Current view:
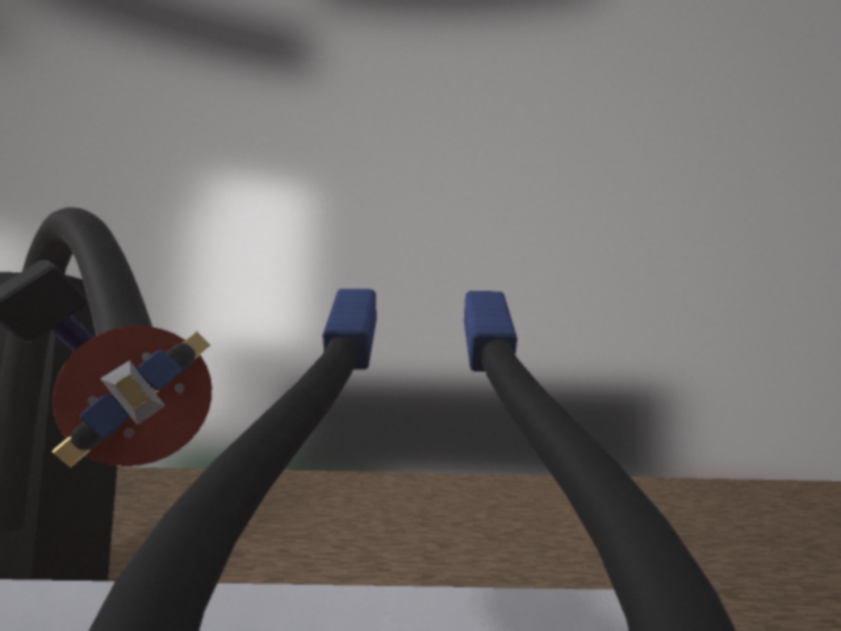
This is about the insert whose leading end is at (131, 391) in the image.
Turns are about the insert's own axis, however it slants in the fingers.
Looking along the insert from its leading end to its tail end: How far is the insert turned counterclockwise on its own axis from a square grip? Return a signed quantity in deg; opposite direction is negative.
-8
